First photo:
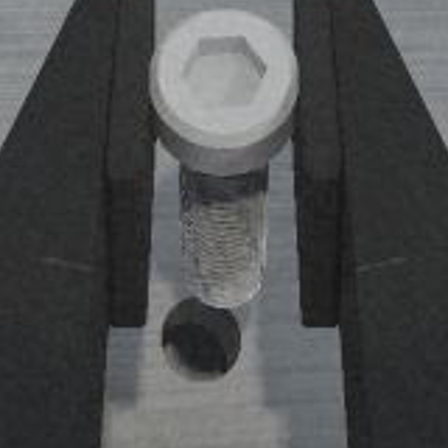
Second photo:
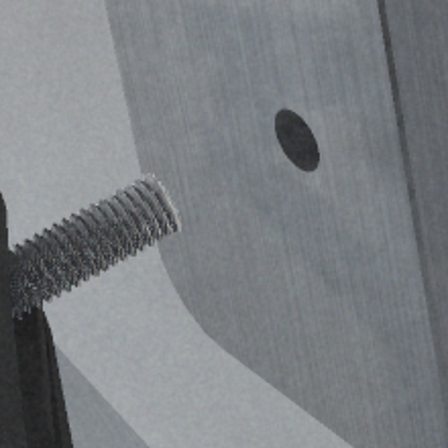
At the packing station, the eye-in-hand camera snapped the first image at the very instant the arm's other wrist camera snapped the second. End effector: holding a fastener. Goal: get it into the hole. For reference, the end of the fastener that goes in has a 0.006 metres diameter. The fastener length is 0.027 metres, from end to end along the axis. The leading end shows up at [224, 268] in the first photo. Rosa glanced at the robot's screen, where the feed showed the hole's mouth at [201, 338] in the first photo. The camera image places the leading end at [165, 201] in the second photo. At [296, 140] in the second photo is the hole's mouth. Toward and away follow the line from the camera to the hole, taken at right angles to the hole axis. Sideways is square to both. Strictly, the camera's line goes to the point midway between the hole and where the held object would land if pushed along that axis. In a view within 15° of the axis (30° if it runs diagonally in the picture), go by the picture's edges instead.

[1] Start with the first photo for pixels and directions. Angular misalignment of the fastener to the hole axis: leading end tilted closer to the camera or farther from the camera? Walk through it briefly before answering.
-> Leading end at [224, 268]
20 mm back along its center line: [224, 130]
If it were straight, that would be at [269, 166]
The difference has a component of 12.9 px farther from the camera
At about 15.33 px/mm, that's 12.9 / 15.33 = 0.8 mm
Its rear end leans asin(0.8 / 20) = 2° that way, so its leading end points closer to the camera
Final answer: Closer
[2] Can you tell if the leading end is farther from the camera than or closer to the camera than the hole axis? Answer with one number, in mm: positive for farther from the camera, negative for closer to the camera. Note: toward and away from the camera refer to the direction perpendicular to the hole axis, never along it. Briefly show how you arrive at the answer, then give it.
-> The first photo: leading end at [224, 268], hole at [201, 338]
The second photo: leading end at [165, 201], hole at [296, 140]
Let g be the gap along the axis, d the offset away from the first photo's camera, and s the offset to the right in the first photo
s ≈ -0.6 mm
In the first photo it looks 4.8 mm out along the axis: 0.29 g + 0.96 d + 0.01 s = 4.8
In the second photo it looks 13.1 mm out along the axis: 0.86 g + 0.23 d - 0.46 s = 13.1
Solving: g = 14.8 mm, d = 0.5 mm
Final answer: 0.5
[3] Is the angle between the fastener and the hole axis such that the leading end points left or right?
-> Right
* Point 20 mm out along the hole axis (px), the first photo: [240, 254]
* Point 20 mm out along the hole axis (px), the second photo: [120, 224]
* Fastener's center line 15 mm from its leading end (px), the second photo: [20, 279]
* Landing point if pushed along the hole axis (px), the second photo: [292, 140]
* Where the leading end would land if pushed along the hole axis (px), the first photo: [196, 329]
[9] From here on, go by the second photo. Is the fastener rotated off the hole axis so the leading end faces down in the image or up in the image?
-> Up
